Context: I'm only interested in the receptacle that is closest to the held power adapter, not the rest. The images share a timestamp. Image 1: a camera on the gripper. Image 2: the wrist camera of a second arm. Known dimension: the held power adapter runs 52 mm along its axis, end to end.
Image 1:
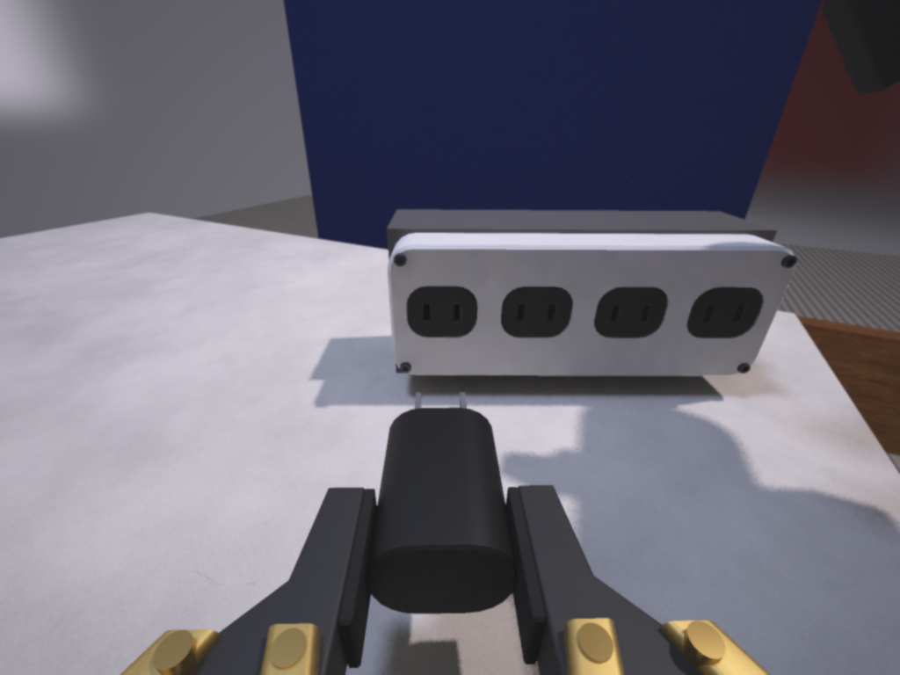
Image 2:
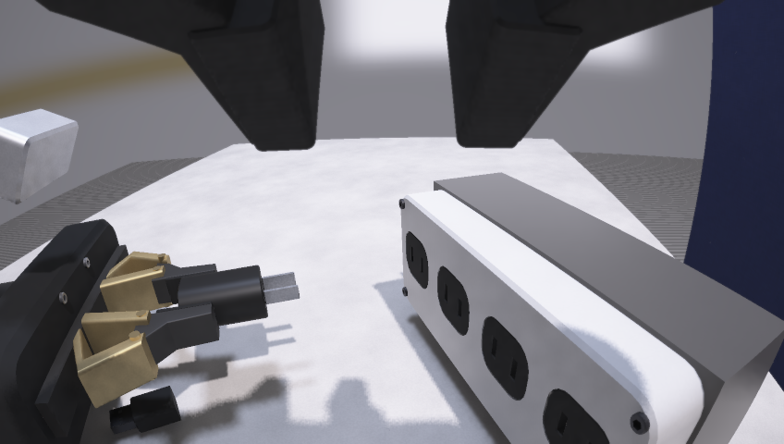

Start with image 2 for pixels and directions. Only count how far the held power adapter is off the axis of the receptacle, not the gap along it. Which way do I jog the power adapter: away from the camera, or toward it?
toward
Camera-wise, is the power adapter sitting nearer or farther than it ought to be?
farther
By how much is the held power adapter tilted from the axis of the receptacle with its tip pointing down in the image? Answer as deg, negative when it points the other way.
-0.3
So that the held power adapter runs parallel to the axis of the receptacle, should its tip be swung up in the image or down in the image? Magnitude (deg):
Down, 0.3°
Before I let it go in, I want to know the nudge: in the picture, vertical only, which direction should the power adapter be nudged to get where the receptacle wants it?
Up
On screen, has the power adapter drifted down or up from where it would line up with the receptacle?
Down
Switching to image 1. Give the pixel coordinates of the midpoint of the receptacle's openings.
(442, 312)
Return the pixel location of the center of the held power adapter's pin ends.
(440, 400)
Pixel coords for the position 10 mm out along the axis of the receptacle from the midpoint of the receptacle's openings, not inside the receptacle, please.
(441, 323)
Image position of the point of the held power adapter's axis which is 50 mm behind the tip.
(442, 571)
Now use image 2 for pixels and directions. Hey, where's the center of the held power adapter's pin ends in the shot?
(296, 284)
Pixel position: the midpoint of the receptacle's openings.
(416, 259)
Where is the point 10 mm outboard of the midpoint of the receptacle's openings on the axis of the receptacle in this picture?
(396, 263)
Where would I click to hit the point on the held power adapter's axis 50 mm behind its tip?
(188, 303)
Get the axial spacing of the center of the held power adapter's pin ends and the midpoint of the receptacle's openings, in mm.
57 mm
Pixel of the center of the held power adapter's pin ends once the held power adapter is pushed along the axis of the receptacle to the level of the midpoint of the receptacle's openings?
(416, 262)
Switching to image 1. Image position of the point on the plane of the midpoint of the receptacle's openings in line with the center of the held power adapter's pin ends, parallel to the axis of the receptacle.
(441, 315)
